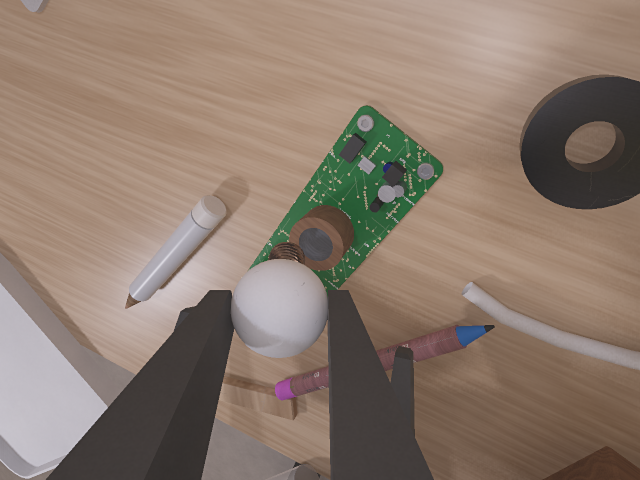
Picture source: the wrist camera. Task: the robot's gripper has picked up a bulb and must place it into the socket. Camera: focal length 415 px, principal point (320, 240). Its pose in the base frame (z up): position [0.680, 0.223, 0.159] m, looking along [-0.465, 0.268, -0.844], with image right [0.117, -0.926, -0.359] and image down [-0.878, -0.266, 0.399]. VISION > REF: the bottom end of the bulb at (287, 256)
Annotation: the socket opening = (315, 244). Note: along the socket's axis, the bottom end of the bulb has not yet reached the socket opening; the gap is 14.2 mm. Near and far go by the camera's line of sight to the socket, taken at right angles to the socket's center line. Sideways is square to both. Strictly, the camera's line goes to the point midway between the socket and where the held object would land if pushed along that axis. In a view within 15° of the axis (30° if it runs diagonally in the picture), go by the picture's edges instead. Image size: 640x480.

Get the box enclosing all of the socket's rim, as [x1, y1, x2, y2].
[298, 227, 332, 261]
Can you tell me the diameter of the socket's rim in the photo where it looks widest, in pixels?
36 px
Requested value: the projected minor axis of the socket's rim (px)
30 px
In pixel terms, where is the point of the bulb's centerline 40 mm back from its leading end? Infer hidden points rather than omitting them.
(277, 324)
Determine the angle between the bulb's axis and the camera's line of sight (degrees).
30°
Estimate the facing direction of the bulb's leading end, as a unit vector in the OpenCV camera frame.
[0.00, -0.47, 0.88]
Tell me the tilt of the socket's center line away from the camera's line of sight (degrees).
33°
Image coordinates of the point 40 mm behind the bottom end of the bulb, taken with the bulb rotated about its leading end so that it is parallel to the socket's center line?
(231, 314)
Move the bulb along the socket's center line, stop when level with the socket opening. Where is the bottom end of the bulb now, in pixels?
(301, 241)
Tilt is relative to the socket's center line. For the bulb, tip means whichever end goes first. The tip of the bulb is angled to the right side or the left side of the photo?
It is angled to the left side.
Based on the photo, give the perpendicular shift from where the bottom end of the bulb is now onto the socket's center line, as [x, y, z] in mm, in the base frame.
[0.5, -6.1, 0.0]
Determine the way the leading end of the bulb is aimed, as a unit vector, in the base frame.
[0.00, 0.36, -0.93]
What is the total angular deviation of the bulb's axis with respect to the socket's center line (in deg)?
21°
